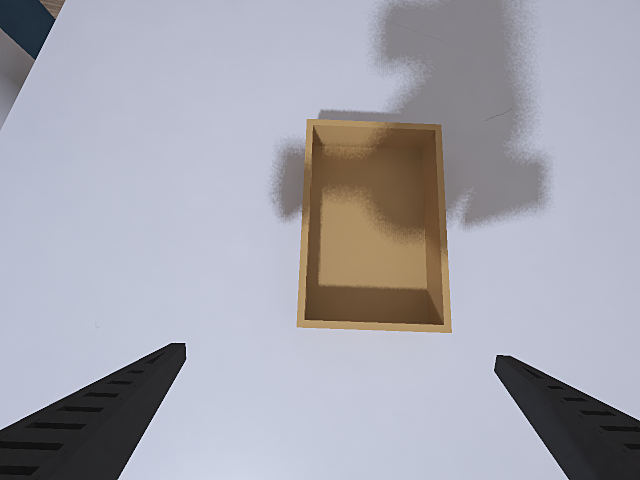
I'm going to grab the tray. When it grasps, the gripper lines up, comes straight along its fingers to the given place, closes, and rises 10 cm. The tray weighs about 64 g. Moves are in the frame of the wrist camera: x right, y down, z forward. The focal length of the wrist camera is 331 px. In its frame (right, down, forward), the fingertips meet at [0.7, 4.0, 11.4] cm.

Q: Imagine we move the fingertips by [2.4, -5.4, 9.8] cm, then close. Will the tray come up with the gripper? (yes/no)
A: yes
